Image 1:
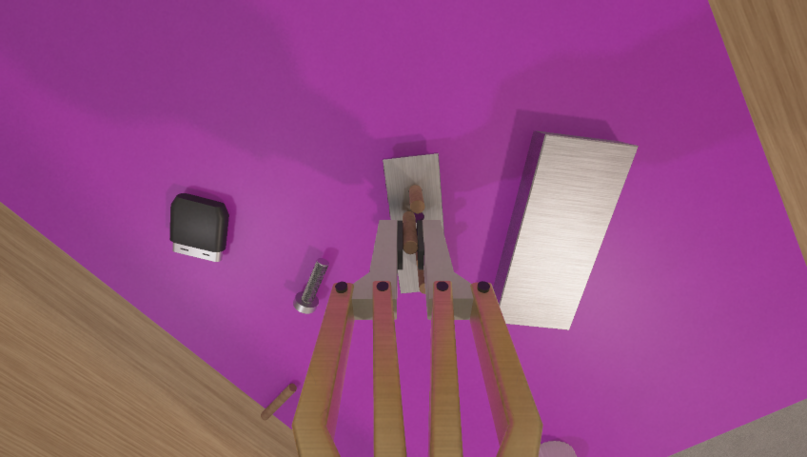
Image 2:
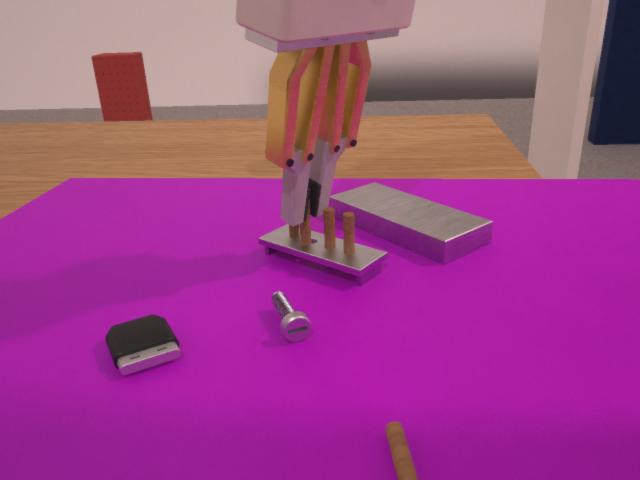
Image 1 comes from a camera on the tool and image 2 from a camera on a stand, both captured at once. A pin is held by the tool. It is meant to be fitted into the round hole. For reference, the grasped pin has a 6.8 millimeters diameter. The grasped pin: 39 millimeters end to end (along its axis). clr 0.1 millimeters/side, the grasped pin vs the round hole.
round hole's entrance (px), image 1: x=418, y=217
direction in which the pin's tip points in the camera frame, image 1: [0.00, -0.37, 0.93]
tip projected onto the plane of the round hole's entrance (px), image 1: x=408, y=216
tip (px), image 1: x=408, y=216
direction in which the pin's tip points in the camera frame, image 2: [0.04, 0.91, 0.41]
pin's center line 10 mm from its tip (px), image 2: x=305, y=229
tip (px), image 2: x=306, y=243
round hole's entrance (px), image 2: x=312, y=241
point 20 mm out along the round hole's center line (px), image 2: x=310, y=212
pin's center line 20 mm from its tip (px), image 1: x=409, y=231
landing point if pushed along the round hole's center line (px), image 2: x=306, y=243
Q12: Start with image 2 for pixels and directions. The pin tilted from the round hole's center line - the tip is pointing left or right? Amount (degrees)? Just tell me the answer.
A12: 0 deg
